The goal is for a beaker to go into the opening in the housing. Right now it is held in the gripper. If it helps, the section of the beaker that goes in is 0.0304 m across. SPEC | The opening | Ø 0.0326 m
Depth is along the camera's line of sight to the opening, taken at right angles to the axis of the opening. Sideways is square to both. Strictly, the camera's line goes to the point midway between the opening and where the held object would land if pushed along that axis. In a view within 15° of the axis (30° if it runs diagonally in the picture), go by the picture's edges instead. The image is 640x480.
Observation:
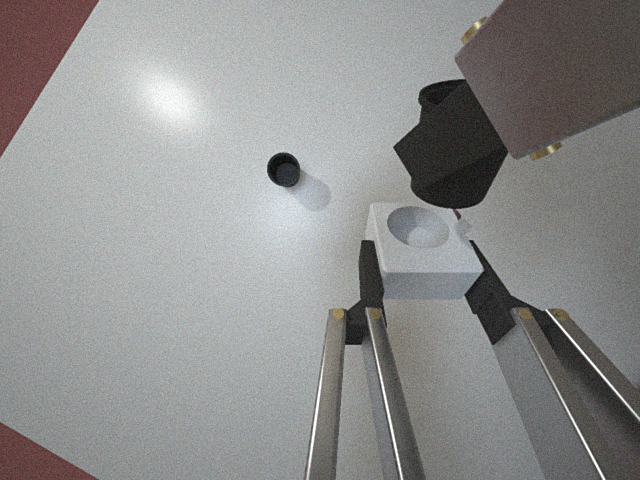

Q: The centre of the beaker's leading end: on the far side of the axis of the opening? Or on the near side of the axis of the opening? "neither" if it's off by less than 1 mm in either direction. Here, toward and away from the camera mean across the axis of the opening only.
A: near side

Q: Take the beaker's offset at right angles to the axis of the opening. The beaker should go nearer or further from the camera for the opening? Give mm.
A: Further, 3 mm.

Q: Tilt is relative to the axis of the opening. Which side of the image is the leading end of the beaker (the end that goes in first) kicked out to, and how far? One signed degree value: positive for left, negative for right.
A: -5°

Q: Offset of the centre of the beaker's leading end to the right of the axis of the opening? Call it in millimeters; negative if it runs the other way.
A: +6

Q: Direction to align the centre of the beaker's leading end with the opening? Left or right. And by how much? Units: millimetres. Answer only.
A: 6 mm left
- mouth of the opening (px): (417,225)
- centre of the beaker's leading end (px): (446,187)
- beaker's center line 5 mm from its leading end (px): (449,177)
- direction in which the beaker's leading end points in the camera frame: [0.07, 0.70, 0.71]
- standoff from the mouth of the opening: 29 mm
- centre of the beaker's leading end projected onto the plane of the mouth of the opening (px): (426,233)
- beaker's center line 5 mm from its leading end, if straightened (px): (450,177)
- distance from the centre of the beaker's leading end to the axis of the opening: 6 mm
